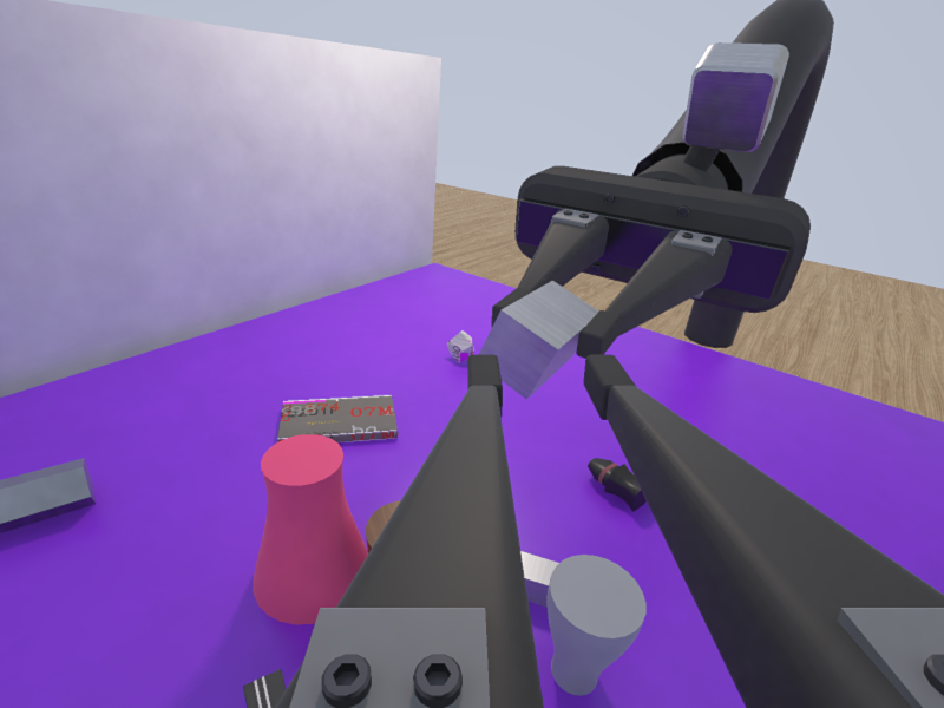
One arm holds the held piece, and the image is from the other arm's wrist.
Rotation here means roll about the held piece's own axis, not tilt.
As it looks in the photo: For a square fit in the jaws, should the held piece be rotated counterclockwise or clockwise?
Counterclockwise
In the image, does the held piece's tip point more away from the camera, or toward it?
Toward
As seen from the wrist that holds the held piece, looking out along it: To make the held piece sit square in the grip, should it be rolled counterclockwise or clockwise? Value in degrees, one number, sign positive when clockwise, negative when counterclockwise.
19
